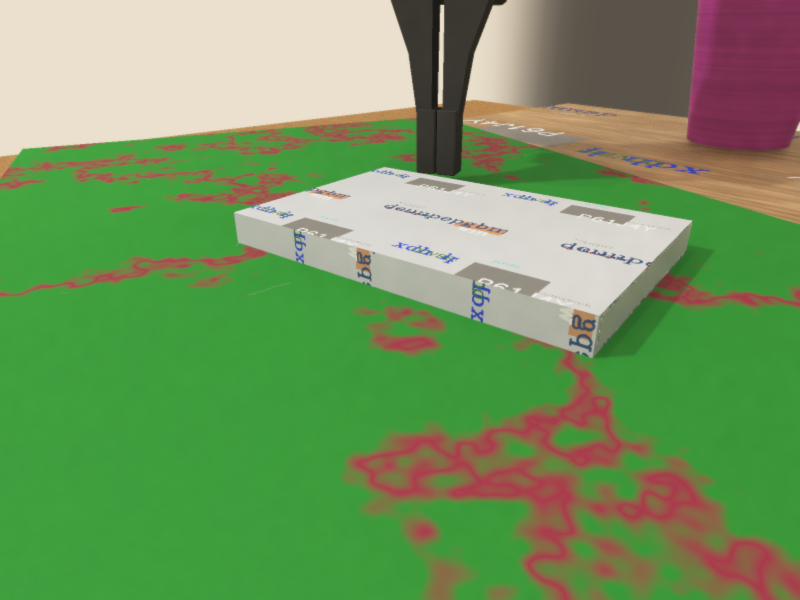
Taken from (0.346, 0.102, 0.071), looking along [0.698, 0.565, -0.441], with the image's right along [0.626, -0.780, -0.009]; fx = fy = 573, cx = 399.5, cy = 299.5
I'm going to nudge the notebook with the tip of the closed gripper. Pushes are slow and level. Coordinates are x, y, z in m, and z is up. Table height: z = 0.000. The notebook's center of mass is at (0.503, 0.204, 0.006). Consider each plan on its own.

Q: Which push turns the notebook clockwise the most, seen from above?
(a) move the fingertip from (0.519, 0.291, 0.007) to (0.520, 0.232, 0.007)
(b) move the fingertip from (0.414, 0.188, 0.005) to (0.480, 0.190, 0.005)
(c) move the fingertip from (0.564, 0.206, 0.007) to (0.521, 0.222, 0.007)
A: (a)

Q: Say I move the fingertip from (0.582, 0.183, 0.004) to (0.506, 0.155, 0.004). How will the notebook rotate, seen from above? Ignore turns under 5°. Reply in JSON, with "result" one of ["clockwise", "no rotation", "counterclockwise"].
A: {"result": "clockwise"}

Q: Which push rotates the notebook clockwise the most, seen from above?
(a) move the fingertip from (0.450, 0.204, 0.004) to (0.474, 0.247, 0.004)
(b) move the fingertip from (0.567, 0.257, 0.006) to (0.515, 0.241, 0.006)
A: (a)
